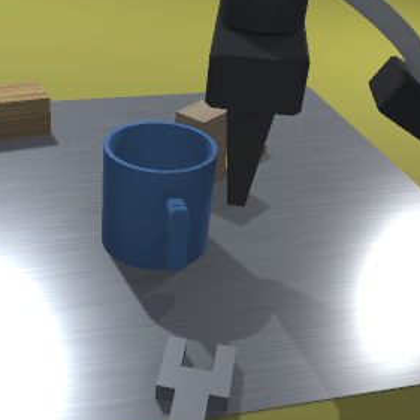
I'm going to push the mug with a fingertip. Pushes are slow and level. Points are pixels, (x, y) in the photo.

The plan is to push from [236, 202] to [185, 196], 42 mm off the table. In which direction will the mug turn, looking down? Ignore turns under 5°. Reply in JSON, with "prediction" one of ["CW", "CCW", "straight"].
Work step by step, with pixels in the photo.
In the photo, it goes mostly left.
The center of mass is at [158, 205]. Projected to the push's height, it's at [159, 193].
The push's line passes through the center of mass.
Pushing left, through the center of mass, slides it with almost no turn.
Answer: {"prediction": "straight"}
